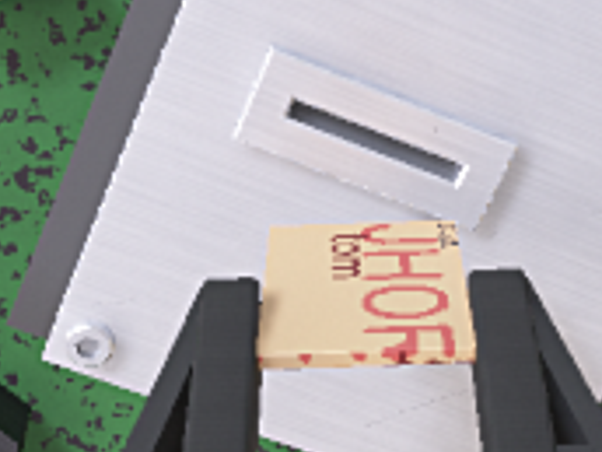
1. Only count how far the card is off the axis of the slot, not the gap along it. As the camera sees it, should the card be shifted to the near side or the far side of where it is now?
the near side
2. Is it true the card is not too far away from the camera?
No
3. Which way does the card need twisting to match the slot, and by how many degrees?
Clockwise, 25°
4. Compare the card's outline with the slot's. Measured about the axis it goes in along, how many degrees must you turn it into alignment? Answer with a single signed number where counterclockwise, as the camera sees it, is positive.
-25 degrees
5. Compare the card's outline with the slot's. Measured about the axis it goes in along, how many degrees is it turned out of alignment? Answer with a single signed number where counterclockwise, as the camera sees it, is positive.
+25 degrees
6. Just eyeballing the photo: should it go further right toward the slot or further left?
It should go further right.
